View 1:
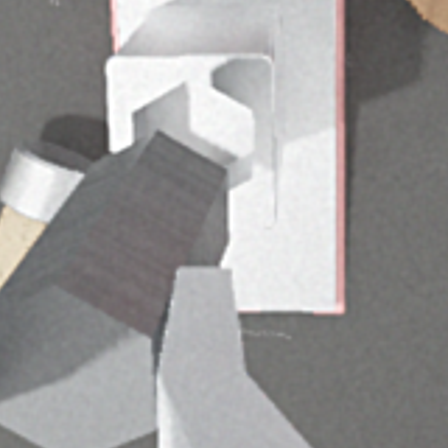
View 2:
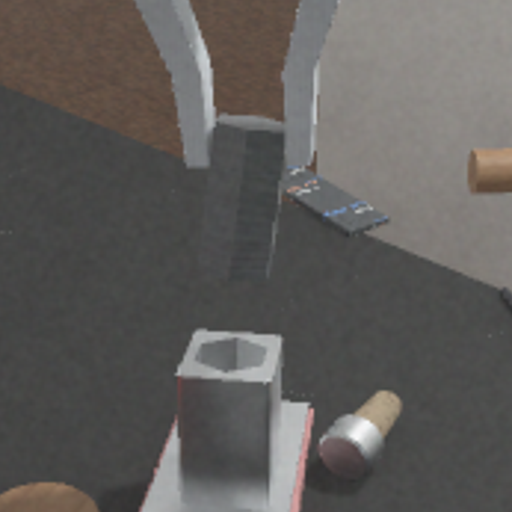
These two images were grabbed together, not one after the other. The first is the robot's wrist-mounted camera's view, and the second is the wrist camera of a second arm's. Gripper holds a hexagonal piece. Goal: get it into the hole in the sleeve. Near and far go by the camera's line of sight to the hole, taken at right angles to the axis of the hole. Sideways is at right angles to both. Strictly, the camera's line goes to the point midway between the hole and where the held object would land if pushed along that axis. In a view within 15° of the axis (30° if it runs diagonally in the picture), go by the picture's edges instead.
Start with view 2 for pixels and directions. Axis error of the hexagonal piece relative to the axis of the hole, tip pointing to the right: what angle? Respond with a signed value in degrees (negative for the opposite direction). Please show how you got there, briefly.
Tip at (234, 269)
30 mm back along its center line: (247, 171)
If it were straight, that would be at (234, 172)
The difference has a component of 12.7 px to the right
At about 3.43 px/mm, that's 12.7 / 3.43 = 3.7 mm
Its back end leans asin(3.7 / 30) = 7° that way, so its tip points to the left
Final answer: -7
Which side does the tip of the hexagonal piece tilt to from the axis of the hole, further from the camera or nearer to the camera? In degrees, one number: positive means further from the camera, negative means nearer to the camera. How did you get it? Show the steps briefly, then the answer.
If it were straight, the hexagonal piece would be seen about 68° from end-on
It's seen about 72° from end-on
Its back end leans 72 - 68 = 4° further from the camera, so its tip points nearer to the camera
Final answer: -4
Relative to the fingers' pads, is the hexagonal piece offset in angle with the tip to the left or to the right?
left
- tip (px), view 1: (161, 202)
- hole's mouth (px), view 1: (192, 145)
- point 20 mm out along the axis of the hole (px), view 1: (177, 184)
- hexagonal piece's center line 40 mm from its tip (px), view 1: (76, 356)
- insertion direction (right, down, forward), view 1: [0.04, -0.26, 0.96]
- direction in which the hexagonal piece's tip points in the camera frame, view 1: [0.15, -0.35, 0.93]
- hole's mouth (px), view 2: (231, 354)
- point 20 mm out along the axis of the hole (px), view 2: (231, 296)
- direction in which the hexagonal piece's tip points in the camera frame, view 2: [-0.12, 0.91, 0.40]
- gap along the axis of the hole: 29.4 mm
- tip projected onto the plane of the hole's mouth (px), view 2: (234, 355)
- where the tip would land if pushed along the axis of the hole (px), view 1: (185, 141)
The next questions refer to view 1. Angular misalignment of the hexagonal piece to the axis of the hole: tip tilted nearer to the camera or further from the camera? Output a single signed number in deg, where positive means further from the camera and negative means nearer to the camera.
-7
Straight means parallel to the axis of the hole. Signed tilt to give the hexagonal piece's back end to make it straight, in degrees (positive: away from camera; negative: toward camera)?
-7°
